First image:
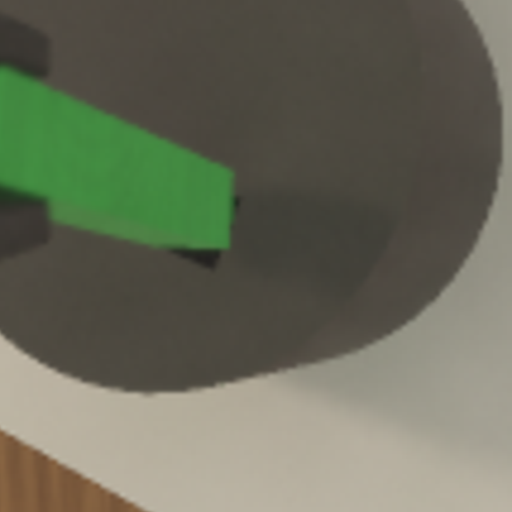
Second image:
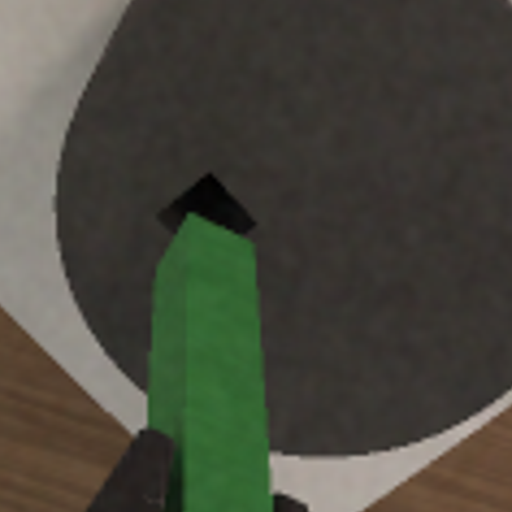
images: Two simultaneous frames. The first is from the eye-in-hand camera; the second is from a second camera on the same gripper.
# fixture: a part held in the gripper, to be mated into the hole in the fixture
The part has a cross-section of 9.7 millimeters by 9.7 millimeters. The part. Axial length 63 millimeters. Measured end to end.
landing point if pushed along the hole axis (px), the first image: (212, 210)
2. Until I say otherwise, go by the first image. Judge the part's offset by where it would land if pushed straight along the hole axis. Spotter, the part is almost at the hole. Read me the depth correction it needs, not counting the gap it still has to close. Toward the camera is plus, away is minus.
-2.4 mm
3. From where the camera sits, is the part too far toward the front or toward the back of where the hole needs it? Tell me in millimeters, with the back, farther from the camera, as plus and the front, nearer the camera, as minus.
-2.4 mm
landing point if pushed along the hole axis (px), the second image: (206, 239)
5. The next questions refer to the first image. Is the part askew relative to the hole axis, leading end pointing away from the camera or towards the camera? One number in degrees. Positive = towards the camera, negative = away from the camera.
-3
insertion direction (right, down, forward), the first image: [0.48, 0.06, 0.88]
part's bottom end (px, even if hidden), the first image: (195, 209)
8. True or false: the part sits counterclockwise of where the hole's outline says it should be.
True.
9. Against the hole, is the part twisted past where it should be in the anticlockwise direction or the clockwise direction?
anticlockwise
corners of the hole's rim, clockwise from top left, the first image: (174, 171), (241, 198), (214, 271), (149, 242)
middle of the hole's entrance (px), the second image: (206, 220)
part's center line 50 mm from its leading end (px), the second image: (205, 485)
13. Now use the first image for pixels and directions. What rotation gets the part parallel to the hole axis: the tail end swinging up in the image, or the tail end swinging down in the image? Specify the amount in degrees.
down, 5 degrees
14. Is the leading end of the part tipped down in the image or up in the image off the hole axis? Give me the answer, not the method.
down
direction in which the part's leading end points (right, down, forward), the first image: [0.42, 0.15, 0.90]
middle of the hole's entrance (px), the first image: (194, 220)
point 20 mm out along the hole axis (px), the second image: (198, 279)
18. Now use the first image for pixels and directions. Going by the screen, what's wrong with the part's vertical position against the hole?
It's high
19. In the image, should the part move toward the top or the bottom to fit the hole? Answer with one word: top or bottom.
bottom
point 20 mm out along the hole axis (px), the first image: (126, 217)
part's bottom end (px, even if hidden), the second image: (204, 254)
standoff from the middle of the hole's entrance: 5.4 mm
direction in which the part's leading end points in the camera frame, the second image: [-0.08, -0.49, 0.87]
